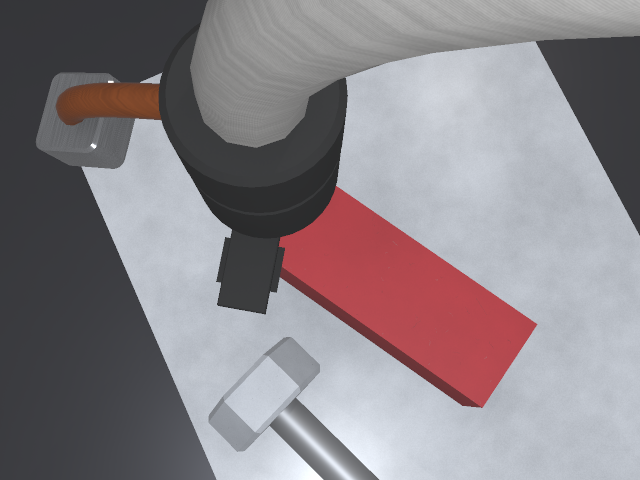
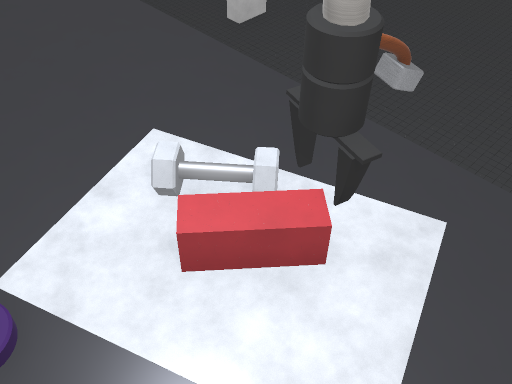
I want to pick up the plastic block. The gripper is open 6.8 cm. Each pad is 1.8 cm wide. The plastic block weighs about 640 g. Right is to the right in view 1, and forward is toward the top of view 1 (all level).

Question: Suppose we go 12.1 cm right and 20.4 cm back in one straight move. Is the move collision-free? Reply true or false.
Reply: true
